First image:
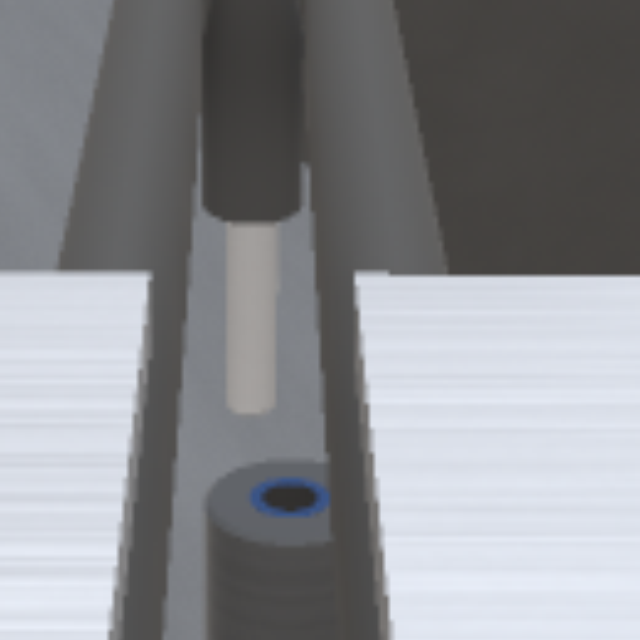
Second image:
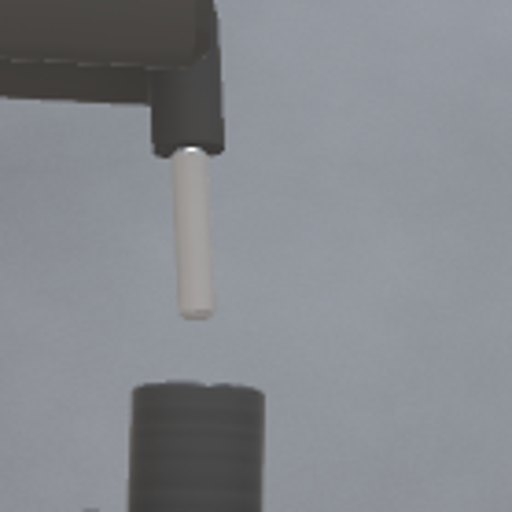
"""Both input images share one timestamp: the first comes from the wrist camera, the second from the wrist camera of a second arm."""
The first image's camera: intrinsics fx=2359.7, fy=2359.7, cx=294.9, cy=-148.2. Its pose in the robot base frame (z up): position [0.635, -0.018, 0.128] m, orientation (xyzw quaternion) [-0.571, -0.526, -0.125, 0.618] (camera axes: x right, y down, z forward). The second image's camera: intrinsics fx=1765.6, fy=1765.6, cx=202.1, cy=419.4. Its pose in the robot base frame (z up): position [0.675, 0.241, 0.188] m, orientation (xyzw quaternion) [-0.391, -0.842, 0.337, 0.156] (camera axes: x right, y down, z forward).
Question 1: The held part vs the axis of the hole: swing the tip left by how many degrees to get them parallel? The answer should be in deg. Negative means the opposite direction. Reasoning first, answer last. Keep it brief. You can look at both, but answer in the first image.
Tip at (250, 407)
30 mm back along its center line: (253, 59)
If it were straight, that would be at (252, 48)
The difference has a component of 1.6 px right
At about 13.04 px/mm, that's 1.6 / 13.04 = 0.1 mm
Its rear end leans asin(0.1 / 30) = 0° that way
Answer: 0

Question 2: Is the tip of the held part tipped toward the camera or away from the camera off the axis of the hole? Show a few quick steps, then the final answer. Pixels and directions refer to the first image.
If it were straight, the held part would be seen about 64° from end-on
It's seen about 60° from end-on
Its rear end leans 64 - 60 = 4° toward the camera, so its tip points away from the camera
Answer: away

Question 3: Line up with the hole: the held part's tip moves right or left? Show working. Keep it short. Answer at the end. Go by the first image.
Tip at (250, 407), hole at (290, 497)
Gap along the axis ≈ 7.9 mm
Pushed straight in, it lands at (250, 498)
Its miss has a component of 40.0 px left
Scale that way ≈ 12.39 px/mm
Offset = 40.0 / 12.39 = 3.2 mm
Answer: right
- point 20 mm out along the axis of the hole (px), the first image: (292, 265)
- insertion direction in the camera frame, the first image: [-0.01, 0.98, 0.22]
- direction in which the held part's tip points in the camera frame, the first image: [-0.01, 0.96, 0.30]
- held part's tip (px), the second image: (197, 318)
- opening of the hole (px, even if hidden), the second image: (198, 389)
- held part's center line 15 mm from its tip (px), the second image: (190, 178)
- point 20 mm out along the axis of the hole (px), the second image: (204, 199)
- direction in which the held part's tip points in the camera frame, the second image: [0.05, 0.99, -0.09]
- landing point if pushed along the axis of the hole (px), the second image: (195, 393)

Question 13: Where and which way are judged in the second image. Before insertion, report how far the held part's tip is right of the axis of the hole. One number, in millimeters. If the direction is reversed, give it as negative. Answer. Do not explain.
-0.4

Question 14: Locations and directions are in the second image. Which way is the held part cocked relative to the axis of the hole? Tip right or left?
right

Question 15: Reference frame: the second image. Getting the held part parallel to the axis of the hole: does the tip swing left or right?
left
